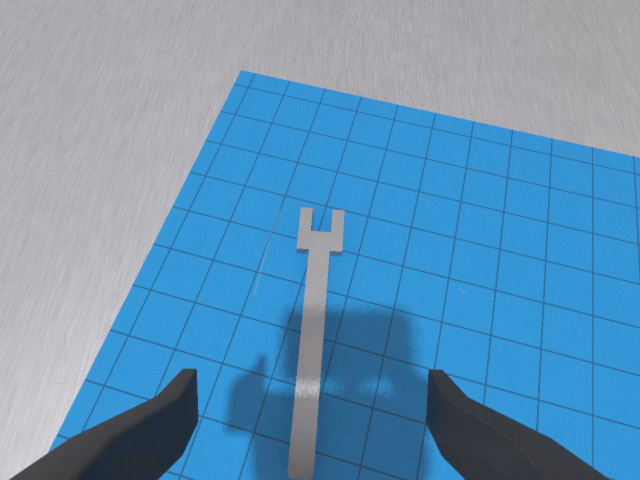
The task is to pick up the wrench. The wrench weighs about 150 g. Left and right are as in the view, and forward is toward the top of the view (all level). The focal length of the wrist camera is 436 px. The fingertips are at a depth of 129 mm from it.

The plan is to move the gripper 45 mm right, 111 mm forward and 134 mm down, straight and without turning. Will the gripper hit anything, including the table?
Yes

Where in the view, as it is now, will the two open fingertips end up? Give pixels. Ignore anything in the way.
(330, 249) and (429, 250)

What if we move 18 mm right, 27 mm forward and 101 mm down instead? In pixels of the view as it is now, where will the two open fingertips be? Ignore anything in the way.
(283, 366) and (411, 366)

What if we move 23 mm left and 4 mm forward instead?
(123, 381) and (350, 381)
